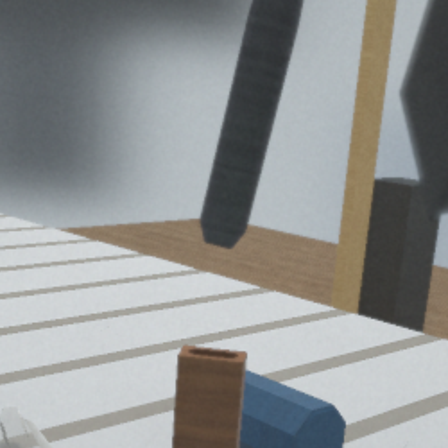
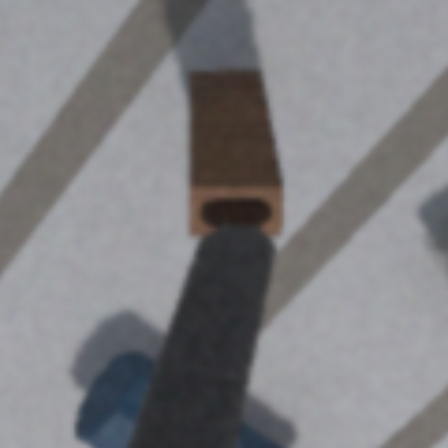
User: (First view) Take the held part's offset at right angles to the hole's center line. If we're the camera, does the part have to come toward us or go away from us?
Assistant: away from us
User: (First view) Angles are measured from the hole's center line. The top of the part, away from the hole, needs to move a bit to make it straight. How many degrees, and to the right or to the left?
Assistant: 9.5° to the left
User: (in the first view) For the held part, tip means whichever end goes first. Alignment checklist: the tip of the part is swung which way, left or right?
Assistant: left
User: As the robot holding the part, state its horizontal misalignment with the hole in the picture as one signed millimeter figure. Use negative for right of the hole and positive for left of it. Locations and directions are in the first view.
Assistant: +0.7 mm
